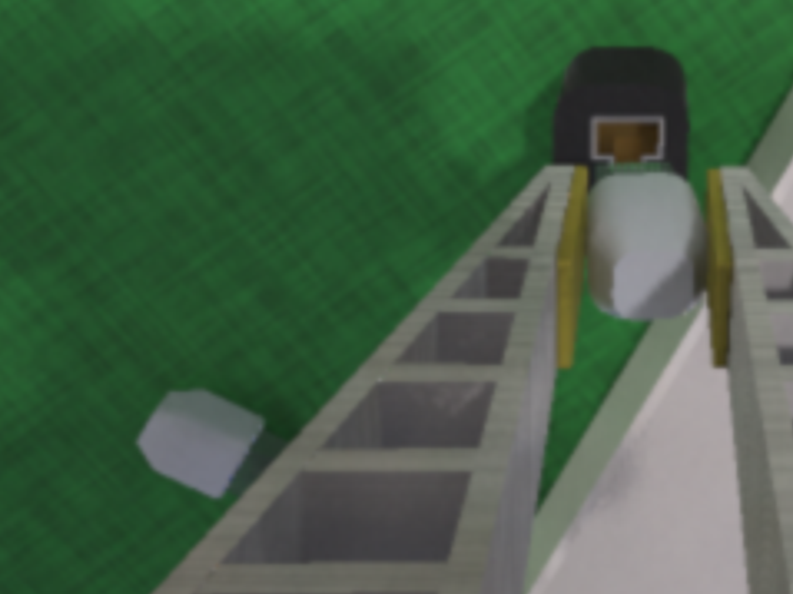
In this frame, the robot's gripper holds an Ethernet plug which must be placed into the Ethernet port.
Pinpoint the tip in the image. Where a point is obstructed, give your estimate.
[633, 182]
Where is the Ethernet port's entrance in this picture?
[627, 138]
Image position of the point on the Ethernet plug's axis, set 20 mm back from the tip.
[643, 233]
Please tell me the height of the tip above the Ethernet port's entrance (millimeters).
33.6
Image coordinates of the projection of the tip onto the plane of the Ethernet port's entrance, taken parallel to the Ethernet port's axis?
[637, 110]
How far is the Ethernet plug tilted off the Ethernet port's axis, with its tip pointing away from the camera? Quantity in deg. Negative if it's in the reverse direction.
4
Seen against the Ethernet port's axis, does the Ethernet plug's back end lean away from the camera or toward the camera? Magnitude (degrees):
4 degrees toward
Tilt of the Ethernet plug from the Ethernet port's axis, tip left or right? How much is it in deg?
5 degrees left
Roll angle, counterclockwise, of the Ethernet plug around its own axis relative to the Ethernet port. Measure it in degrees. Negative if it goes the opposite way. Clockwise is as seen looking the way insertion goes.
0
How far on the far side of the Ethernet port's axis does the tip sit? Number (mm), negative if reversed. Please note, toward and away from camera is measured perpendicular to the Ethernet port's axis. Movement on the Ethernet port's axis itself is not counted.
-5.8
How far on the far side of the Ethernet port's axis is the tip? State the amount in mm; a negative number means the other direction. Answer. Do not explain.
-5.8
